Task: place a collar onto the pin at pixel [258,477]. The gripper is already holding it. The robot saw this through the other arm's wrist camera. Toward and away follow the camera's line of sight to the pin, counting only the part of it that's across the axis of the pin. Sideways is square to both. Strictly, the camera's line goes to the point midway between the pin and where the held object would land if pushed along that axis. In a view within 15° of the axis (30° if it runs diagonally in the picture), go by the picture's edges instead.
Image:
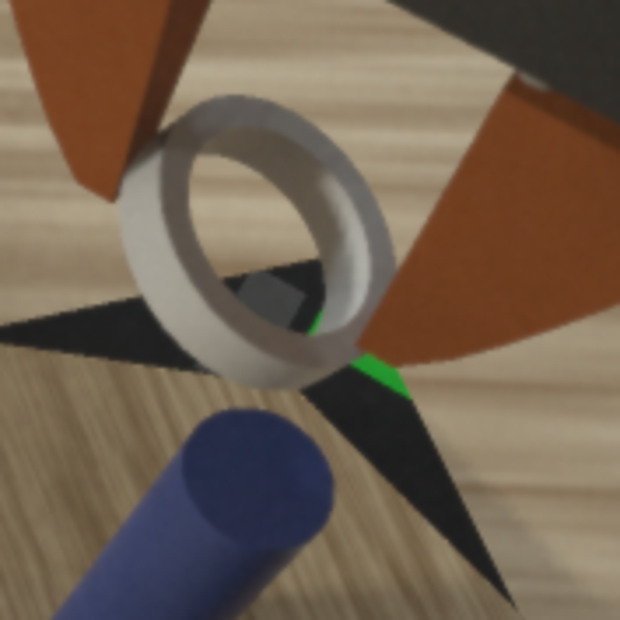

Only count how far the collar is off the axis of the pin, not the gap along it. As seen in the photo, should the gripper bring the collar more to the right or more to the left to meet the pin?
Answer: It should bring it more to the right.

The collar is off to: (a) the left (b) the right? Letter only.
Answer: a

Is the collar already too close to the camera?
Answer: No

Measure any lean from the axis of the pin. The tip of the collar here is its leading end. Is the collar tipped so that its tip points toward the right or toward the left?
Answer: Its tip points toward the left.

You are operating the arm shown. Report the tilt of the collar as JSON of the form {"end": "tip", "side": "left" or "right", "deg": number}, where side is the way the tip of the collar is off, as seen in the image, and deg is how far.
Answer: {"end": "tip", "side": "left", "deg": 17}

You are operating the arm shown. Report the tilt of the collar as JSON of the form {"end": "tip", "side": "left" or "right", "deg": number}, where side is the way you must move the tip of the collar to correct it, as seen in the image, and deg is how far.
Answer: {"end": "tip", "side": "right", "deg": 17}
